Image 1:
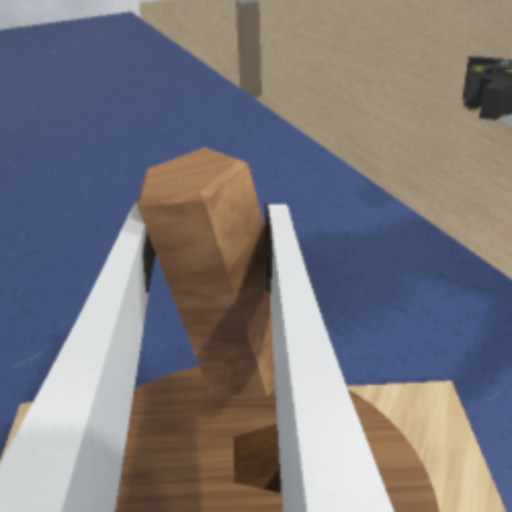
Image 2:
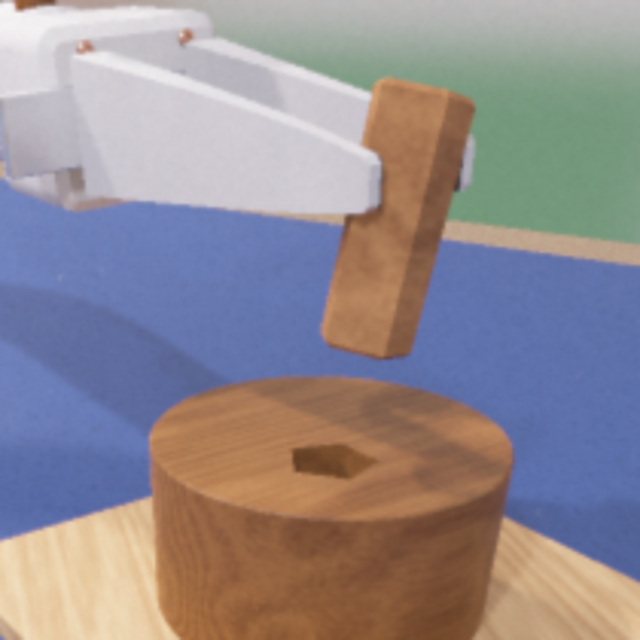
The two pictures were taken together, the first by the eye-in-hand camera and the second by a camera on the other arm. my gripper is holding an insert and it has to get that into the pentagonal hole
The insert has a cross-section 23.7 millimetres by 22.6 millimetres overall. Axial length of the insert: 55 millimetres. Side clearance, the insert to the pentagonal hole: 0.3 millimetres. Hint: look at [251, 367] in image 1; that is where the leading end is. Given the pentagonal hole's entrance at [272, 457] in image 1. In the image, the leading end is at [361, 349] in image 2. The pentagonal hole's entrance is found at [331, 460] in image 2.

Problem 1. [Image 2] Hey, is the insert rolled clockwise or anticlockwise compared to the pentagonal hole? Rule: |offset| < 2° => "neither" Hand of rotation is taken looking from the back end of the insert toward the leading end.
neither
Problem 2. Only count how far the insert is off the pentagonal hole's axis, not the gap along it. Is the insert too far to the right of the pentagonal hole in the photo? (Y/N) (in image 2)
Y
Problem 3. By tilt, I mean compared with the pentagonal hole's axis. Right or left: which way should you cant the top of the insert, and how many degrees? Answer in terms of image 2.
Left, 9 degrees
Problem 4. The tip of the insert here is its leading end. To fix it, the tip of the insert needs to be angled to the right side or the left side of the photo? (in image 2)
It needs to be angled to the right side.
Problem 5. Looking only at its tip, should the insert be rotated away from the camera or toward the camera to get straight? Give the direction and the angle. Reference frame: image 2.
Away from the camera, 8°
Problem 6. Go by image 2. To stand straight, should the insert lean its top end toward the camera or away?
toward
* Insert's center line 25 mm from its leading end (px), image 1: [225, 288]
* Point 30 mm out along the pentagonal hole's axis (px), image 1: [269, 374]
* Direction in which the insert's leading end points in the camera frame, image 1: [0.25, 0.82, 0.52]
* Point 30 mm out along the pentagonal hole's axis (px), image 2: [339, 345]
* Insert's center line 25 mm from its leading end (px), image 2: [387, 238]
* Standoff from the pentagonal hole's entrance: 29.2 mm
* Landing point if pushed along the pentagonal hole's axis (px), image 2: [351, 461]
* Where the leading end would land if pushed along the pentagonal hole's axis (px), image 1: [255, 447]
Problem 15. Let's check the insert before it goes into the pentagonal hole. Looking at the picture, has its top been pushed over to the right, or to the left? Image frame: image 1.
Left
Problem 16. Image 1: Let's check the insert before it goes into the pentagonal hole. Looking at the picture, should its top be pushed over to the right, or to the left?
Right
